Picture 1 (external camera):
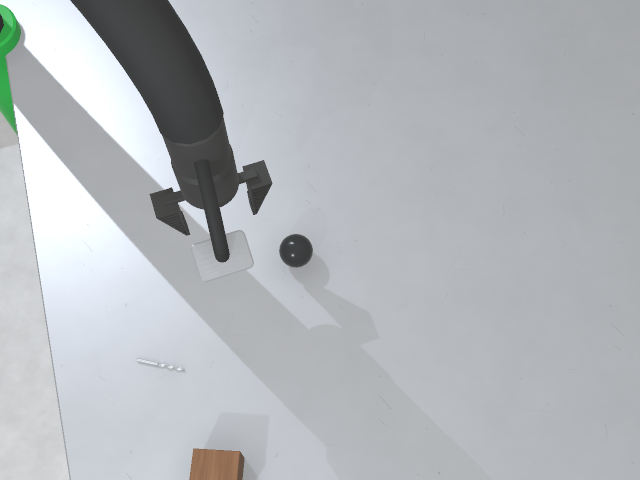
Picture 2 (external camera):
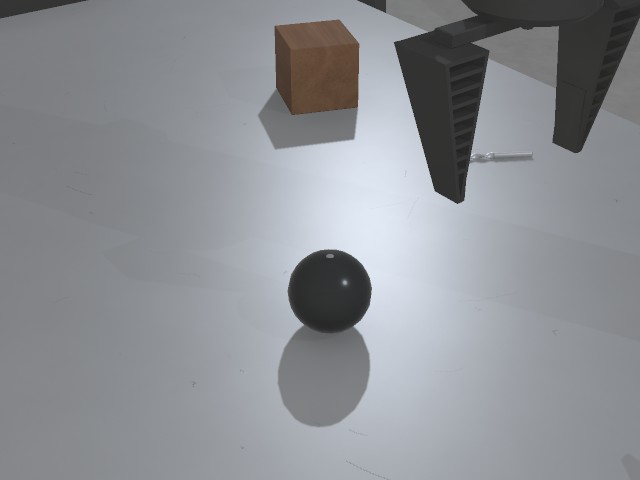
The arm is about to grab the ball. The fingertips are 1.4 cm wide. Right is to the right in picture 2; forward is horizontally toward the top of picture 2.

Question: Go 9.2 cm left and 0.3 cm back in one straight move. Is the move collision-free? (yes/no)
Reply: yes
